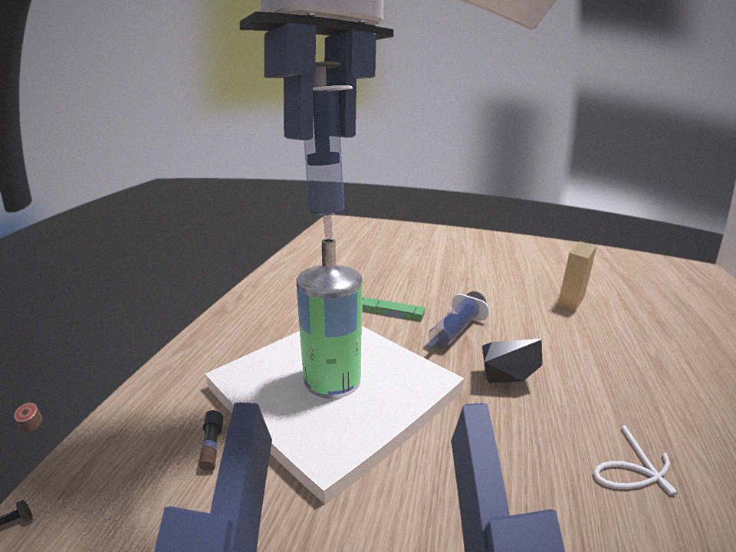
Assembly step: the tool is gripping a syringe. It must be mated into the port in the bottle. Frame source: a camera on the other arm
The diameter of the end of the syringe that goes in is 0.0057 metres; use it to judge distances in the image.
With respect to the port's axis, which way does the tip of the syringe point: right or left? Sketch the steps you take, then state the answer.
Tip at (328, 237)
50 mm back along its center line: (323, 160)
If it were straight, that would be at (328, 160)
The difference has a component of 4.8 px left
At about 1.63 px/mm, that's 4.8 / 1.63 = 2.9 mm
Its back end leans asin(2.9 / 50) = 3° that way, so its tip points right
Answer: Right
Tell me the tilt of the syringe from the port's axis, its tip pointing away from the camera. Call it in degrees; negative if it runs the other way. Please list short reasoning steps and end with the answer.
If it were straight, the syringe would be seen about 71° from end-on
It's seen about 72° from end-on
Its back end leans 72 - 71 = 1° farther from the camera, so its tip points closer to the camera
Answer: -1
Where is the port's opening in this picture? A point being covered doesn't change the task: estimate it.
(328, 240)
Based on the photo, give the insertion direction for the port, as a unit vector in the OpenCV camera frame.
[-0.02, 0.91, 0.41]
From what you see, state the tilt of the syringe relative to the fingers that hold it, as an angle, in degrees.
4°
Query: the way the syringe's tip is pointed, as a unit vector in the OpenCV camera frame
[0.04, 0.92, 0.40]
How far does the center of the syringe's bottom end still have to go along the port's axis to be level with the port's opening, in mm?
2.1 mm
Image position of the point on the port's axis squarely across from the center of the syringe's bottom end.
(328, 237)
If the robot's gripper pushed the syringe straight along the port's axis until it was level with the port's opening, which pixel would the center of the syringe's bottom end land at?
(328, 240)
